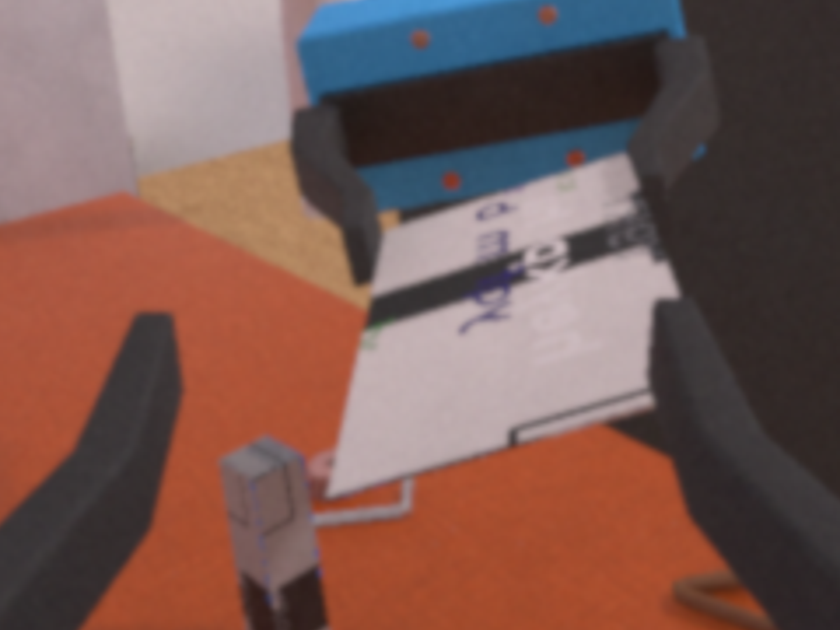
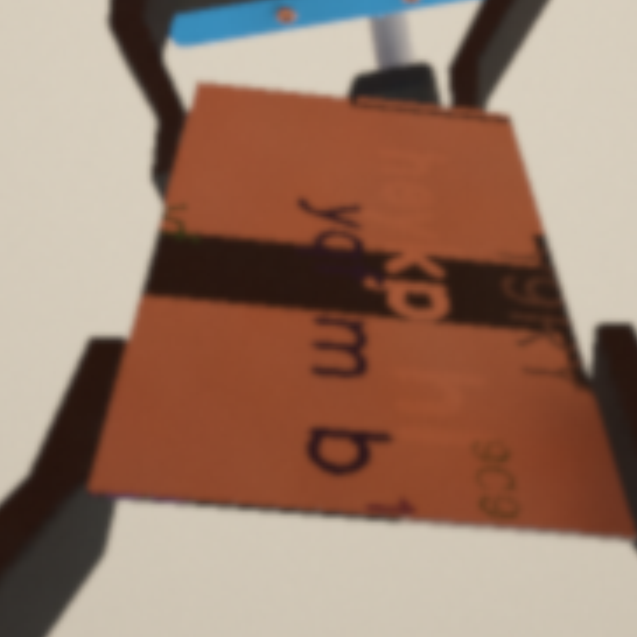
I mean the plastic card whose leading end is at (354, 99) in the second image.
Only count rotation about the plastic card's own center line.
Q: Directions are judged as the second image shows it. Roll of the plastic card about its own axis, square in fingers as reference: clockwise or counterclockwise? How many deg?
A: clockwise, 9 degrees
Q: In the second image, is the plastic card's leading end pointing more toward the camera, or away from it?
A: away
